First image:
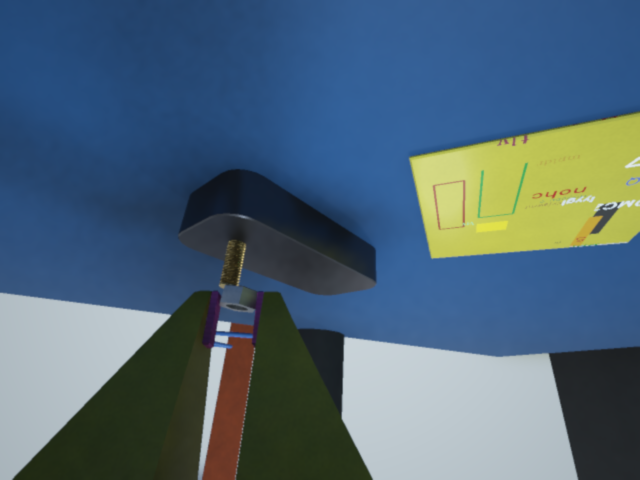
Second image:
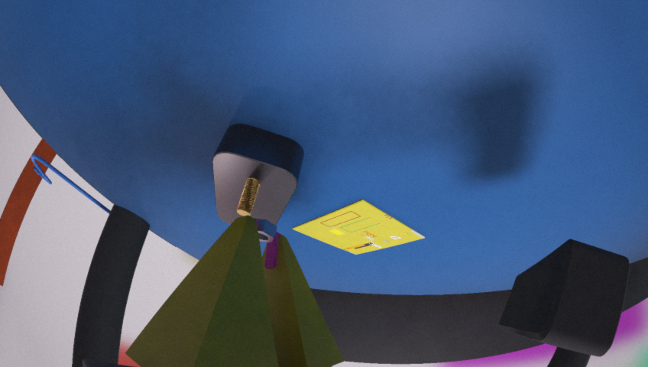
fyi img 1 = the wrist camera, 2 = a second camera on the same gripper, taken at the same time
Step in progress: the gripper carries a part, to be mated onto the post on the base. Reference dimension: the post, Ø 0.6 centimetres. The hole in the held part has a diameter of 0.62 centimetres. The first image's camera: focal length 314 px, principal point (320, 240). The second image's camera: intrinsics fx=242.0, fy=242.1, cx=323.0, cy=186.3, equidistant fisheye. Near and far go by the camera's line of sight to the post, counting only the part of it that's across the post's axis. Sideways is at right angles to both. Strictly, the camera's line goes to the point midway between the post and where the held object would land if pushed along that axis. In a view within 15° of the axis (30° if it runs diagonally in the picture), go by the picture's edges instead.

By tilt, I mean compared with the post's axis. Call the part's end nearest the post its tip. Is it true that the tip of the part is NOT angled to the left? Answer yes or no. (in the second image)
yes
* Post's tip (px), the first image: (228, 287)
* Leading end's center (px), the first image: (241, 290)
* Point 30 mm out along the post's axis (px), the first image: (207, 394)
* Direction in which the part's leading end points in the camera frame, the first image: [0.14, -0.89, 0.43]
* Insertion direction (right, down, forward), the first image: [0.07, -0.90, 0.43]
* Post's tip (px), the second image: (243, 213)
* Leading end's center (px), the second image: (264, 224)
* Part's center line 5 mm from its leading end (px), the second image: (260, 236)
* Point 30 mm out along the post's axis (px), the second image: (222, 287)
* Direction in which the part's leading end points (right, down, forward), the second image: [0.17, -0.79, 0.58]
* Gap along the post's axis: 3 mm
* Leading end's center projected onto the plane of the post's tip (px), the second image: (265, 218)
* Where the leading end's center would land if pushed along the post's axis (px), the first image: (242, 281)

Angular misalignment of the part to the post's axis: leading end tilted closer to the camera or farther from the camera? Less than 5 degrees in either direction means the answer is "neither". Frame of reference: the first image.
neither
